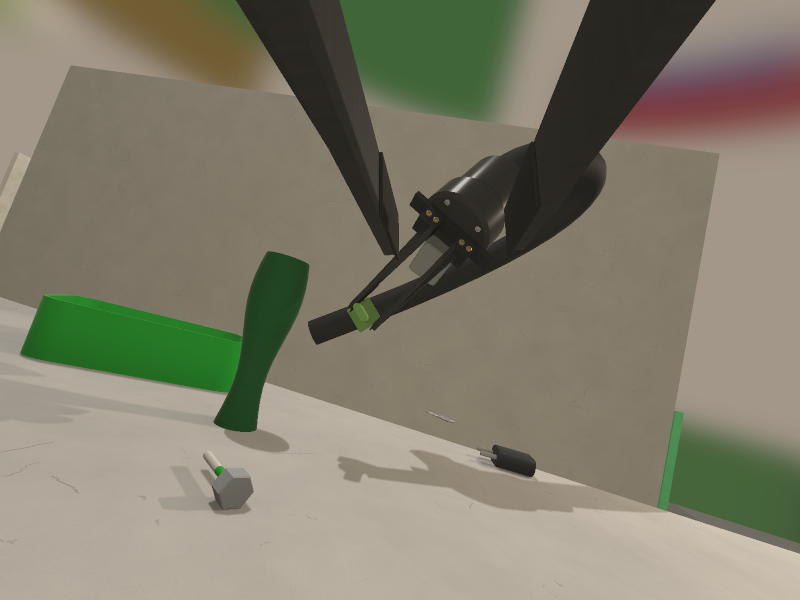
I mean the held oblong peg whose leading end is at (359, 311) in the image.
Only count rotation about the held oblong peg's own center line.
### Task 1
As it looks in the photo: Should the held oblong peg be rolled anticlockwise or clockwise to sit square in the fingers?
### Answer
anticlockwise

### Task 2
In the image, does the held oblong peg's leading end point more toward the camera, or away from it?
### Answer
toward

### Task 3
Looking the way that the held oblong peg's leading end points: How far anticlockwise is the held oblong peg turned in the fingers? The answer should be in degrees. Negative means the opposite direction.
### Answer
+17
